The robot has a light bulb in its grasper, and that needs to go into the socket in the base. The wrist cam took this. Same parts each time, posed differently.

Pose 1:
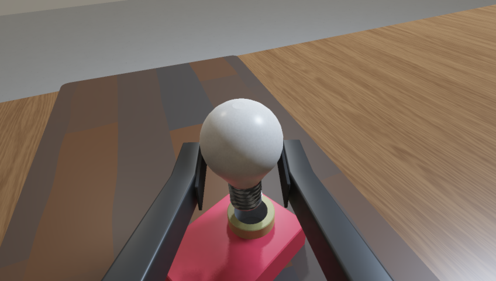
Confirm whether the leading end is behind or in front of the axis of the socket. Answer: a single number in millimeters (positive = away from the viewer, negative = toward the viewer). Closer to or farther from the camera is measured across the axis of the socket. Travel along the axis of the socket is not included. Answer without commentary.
0.9

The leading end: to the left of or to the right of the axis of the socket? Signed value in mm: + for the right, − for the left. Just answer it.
-2.2

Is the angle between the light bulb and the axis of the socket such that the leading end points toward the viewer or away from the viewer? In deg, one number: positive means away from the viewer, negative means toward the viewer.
0.6

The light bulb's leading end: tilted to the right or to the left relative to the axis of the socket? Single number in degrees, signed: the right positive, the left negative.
0.7

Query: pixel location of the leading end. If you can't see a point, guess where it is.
(246, 198)

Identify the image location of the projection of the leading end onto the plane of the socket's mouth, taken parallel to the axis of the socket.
(246, 209)

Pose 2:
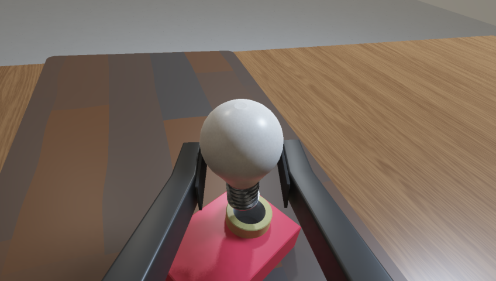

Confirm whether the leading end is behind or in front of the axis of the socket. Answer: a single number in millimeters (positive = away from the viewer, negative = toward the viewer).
-1.8

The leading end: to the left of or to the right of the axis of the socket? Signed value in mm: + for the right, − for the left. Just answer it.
-4.4

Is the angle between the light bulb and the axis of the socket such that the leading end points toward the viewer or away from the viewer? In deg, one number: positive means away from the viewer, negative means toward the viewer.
1.1

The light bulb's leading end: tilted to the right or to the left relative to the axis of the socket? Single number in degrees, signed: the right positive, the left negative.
6.5

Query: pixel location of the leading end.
(243, 198)

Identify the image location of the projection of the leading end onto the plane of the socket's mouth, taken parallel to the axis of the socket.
(241, 211)

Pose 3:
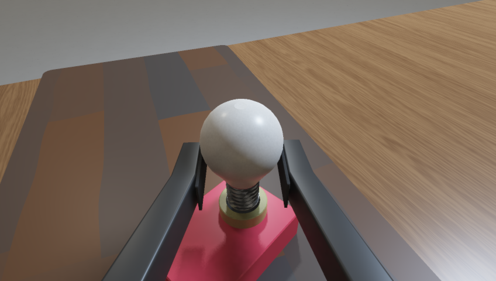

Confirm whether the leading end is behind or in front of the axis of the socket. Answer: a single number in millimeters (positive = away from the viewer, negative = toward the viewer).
-0.2

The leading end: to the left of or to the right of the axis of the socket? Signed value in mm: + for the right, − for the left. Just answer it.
0.0

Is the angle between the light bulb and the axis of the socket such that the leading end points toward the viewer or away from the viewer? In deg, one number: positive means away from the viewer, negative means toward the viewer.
0.0

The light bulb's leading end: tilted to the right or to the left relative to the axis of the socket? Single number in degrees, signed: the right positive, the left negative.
0.0

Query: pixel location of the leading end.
(243, 198)

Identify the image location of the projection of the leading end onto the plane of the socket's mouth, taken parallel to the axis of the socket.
(243, 199)

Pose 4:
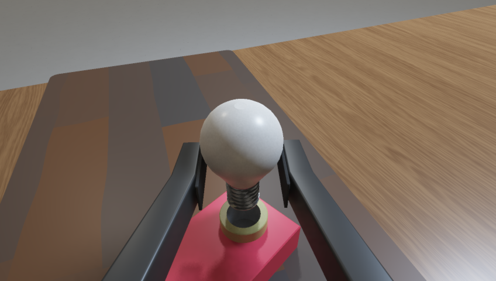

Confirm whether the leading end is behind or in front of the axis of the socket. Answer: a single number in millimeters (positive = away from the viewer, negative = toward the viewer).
4.2

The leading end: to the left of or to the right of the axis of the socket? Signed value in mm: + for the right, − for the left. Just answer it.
-0.1

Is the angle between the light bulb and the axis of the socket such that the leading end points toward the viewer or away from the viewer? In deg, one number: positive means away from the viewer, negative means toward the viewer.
0.0

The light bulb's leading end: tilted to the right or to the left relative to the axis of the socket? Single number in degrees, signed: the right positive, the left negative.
0.0

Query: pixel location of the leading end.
(243, 198)

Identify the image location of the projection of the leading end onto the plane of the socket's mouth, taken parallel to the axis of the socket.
(243, 206)

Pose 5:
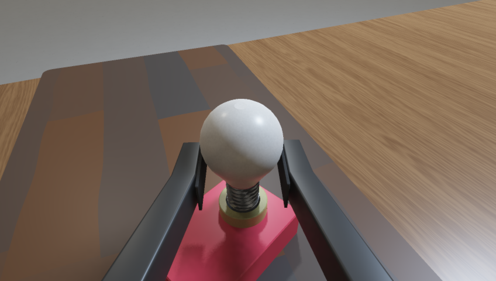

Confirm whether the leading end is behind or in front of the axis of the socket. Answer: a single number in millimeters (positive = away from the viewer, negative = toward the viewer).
0.0

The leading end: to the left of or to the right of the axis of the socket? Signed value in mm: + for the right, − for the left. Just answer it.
0.0

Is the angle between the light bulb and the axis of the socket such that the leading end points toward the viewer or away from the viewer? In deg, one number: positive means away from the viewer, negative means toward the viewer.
0.0

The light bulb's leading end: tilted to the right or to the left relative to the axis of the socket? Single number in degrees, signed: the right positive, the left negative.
0.0

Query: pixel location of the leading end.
(243, 198)

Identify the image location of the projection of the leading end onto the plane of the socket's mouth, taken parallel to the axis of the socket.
(243, 198)

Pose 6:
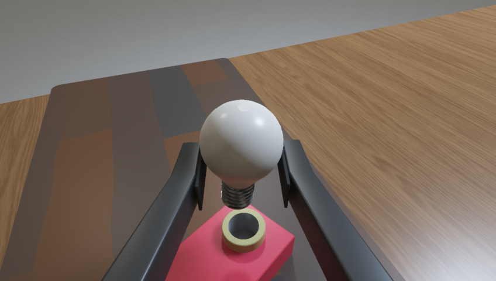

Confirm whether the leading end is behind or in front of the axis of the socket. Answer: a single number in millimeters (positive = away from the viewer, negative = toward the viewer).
-0.1

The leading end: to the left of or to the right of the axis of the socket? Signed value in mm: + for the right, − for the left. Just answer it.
-3.1

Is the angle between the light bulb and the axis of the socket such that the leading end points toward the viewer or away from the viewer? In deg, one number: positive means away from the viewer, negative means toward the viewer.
1.1

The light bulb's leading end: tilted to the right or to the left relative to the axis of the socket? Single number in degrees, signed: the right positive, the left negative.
-4.6

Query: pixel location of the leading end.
(237, 197)

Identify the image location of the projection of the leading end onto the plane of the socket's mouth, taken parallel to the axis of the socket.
(238, 225)

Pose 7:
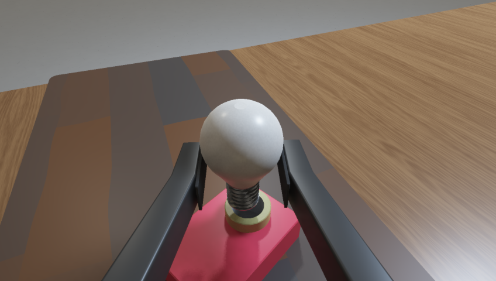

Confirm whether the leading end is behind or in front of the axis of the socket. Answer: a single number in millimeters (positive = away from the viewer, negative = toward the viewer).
-3.1

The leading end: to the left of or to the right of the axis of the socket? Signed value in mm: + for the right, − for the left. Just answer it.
-2.5

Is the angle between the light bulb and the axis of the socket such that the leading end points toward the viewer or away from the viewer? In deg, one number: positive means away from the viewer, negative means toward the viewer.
0.0

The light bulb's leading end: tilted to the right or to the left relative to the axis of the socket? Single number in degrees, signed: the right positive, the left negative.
0.0

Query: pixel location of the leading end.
(243, 198)

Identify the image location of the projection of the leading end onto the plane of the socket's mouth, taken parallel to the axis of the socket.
(243, 209)
